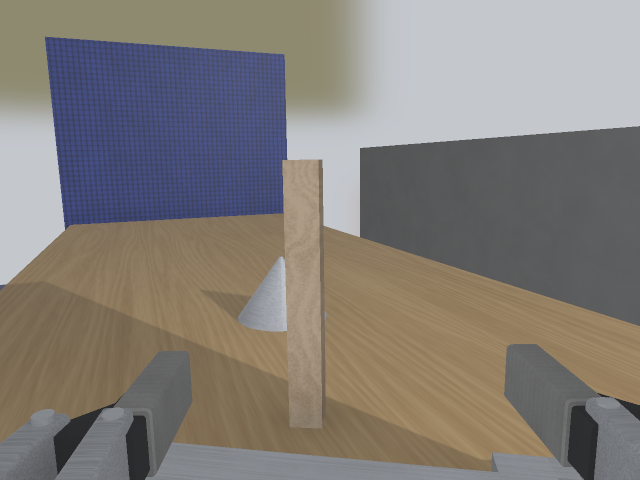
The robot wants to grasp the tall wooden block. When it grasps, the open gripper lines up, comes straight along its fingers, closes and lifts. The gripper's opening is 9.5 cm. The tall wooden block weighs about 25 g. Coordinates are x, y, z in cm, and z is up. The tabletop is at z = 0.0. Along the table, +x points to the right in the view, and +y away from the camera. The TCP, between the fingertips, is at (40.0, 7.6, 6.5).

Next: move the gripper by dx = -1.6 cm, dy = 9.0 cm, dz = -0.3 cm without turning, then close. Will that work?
Yes.

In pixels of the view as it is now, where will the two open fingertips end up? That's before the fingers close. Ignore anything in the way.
(208, 300) and (400, 297)

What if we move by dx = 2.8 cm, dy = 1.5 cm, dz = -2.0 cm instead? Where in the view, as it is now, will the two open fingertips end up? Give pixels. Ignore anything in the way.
(290, 412) and (566, 406)

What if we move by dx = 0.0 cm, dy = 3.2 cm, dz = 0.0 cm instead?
(214, 338) and (471, 333)

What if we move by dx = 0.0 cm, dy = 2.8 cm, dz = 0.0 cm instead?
(212, 342) and (474, 337)

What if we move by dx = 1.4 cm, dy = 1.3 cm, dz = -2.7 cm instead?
(247, 434) and (525, 428)
